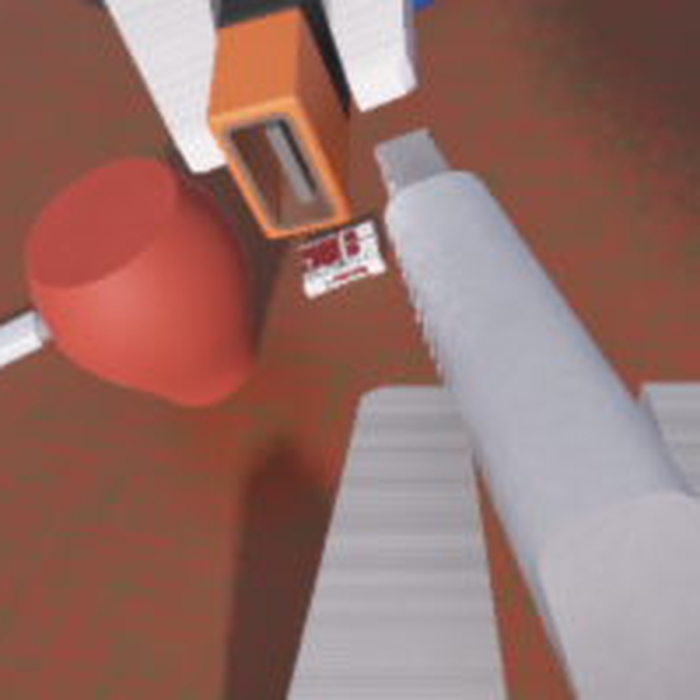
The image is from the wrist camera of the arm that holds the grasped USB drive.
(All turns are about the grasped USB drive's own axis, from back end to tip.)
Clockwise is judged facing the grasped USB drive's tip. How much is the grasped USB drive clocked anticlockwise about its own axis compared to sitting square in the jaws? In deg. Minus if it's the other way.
-18
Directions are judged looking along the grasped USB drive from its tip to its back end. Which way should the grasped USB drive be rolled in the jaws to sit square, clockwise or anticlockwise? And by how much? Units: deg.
18° anticlockwise
